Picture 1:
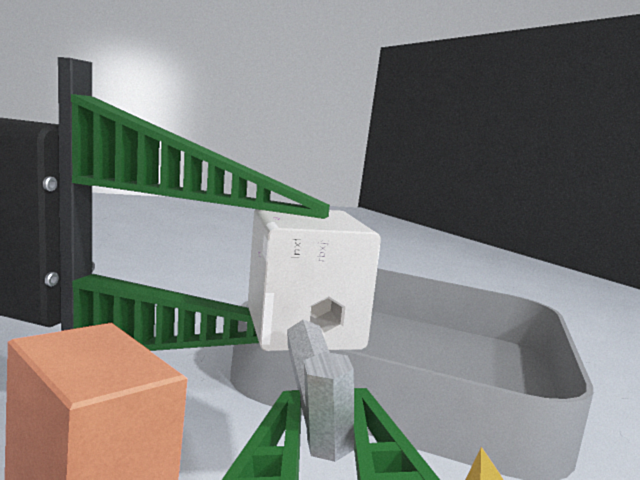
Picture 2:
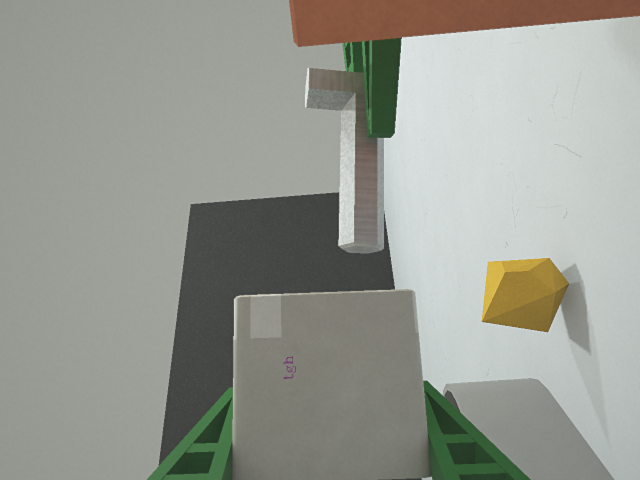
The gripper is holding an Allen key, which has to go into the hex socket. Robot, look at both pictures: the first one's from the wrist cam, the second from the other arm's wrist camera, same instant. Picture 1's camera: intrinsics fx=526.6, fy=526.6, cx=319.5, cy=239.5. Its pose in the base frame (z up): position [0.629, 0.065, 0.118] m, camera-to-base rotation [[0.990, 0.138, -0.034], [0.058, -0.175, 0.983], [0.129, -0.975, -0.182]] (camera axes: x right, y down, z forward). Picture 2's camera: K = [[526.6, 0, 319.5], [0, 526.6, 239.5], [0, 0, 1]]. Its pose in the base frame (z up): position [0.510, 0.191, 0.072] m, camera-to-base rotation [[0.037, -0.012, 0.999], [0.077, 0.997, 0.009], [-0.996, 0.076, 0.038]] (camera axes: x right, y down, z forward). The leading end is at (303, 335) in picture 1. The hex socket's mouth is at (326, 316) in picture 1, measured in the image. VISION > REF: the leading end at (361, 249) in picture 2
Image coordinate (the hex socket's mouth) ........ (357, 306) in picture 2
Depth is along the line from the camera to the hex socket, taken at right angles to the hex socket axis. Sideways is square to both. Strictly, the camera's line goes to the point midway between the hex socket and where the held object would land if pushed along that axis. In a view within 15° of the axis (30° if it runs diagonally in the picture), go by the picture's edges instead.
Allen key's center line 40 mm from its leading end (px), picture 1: (332, 433)
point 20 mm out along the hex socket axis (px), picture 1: (346, 346)
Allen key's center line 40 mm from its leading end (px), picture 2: (362, 80)
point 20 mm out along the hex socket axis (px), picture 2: (352, 221)
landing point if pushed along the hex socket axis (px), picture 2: (364, 299)
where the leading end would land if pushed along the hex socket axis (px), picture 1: (295, 319)

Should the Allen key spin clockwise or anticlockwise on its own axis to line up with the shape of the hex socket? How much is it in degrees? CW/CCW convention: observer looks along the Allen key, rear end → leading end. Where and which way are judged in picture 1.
clockwise, 8 degrees

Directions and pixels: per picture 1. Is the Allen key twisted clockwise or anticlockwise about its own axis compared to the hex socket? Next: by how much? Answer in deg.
anticlockwise, 8 degrees

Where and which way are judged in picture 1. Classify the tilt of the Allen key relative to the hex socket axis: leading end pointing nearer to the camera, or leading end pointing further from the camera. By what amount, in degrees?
nearer, 1 degree

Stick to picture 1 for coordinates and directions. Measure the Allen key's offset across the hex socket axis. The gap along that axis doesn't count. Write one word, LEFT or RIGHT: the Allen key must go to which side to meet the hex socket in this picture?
RIGHT

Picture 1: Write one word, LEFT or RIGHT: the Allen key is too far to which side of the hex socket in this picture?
LEFT

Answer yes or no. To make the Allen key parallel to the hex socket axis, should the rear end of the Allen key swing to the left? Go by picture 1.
no

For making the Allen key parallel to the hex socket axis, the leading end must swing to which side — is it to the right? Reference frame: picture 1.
no

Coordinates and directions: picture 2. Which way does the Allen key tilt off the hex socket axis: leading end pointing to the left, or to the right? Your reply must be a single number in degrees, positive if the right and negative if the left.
-4

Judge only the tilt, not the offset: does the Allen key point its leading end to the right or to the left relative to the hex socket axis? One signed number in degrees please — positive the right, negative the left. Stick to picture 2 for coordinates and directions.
-4

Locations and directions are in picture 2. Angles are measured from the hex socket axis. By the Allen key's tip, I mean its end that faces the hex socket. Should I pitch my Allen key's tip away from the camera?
No.

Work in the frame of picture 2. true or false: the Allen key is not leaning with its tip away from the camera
false
